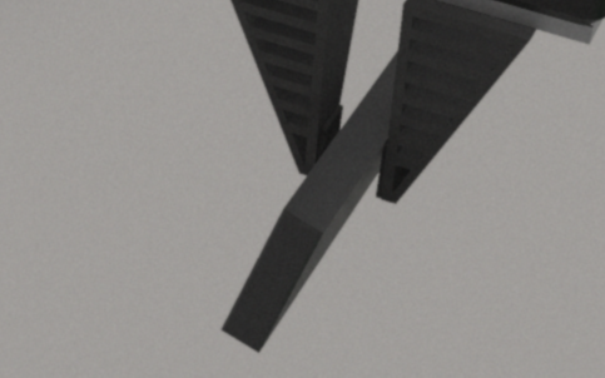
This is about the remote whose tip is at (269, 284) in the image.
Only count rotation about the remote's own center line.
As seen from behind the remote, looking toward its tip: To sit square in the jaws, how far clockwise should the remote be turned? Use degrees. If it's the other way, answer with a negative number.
16
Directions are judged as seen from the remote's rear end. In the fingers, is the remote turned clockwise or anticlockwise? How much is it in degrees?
Anticlockwise, 16°
